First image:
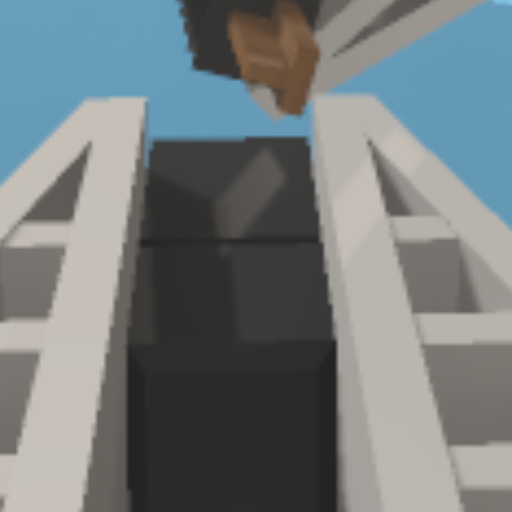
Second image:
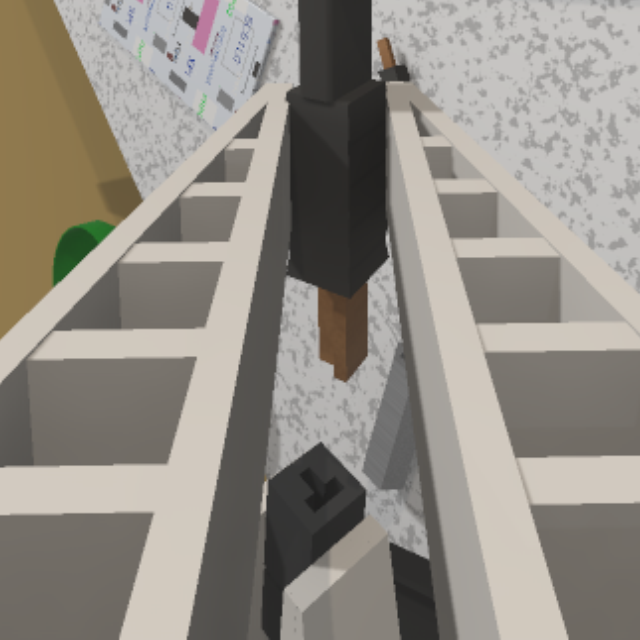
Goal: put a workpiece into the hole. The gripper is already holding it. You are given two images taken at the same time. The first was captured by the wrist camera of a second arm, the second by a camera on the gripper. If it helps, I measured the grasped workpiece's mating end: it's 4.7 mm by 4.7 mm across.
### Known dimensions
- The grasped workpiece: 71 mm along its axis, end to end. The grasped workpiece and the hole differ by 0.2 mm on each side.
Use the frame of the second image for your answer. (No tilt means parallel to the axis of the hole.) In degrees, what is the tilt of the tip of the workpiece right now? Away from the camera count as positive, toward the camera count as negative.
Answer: -4°
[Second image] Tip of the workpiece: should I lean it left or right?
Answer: Left.
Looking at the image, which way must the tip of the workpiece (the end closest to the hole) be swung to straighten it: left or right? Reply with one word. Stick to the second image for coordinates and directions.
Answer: left
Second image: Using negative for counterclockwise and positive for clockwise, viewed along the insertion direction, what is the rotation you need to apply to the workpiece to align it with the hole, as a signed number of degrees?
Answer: +16°
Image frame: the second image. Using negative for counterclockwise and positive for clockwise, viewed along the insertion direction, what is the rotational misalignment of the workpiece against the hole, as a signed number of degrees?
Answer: -16°
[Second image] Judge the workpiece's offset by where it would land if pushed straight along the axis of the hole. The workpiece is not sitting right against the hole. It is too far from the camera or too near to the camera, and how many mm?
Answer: Too near to the camera, by 3 mm.
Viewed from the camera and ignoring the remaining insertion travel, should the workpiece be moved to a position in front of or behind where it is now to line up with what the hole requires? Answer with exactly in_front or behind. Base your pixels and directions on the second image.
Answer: behind
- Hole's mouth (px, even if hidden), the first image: [230, 214]
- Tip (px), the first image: [279, 77]
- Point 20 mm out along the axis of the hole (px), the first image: [229, 93]
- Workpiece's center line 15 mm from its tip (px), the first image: [254, 14]
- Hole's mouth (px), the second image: [316, 485]
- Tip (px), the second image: [339, 363]
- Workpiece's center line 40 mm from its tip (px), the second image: [336, 25]
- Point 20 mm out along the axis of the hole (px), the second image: [325, 346]
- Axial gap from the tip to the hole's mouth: 2.1 cm
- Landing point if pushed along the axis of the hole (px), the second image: [329, 509]
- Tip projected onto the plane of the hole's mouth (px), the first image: [291, 198]
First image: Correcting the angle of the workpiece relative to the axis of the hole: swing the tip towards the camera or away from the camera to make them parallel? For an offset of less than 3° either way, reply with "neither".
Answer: neither
